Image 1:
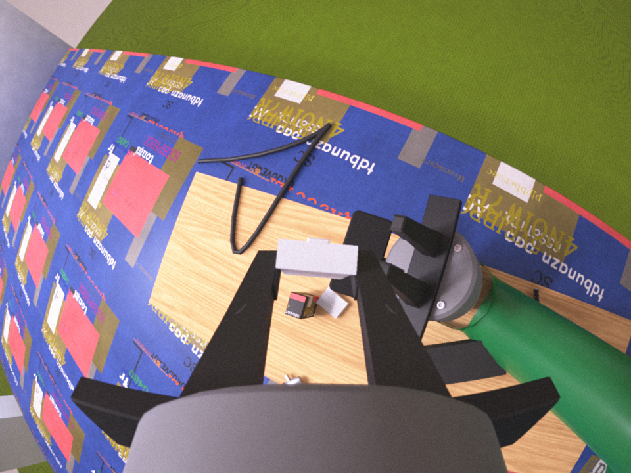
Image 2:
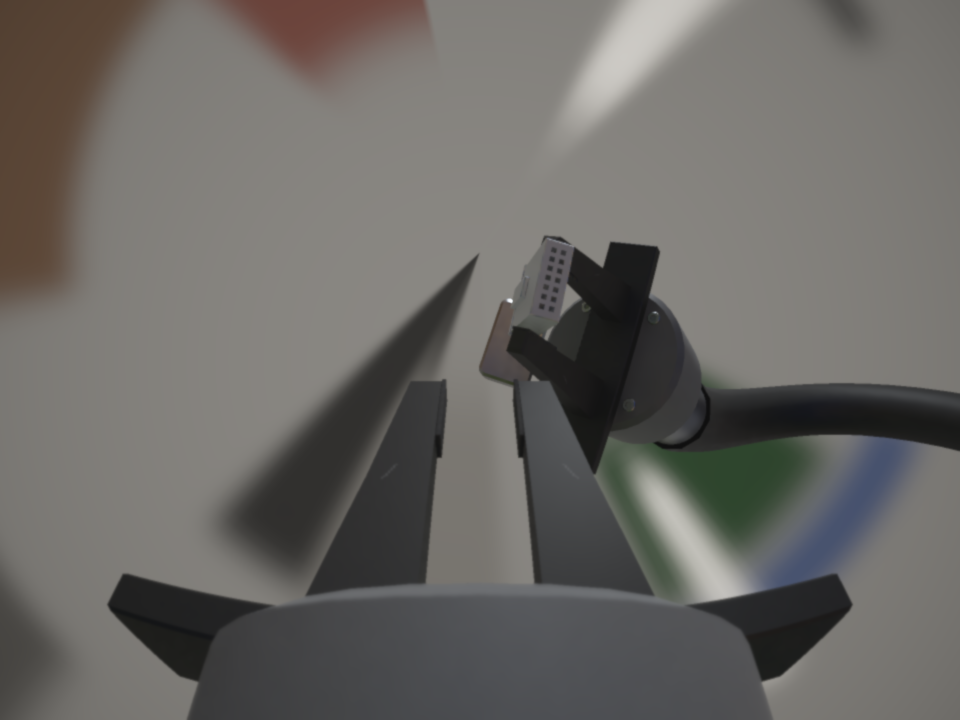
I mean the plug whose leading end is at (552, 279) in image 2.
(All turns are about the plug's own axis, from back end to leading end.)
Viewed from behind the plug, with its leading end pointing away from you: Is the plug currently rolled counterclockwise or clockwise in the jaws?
Clockwise
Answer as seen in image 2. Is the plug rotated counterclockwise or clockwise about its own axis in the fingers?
Counterclockwise
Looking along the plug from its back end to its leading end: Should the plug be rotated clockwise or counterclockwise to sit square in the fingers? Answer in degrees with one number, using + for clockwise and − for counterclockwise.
-5
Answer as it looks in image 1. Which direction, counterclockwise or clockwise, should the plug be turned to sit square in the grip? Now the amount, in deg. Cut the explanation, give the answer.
Counterclockwise, 5°
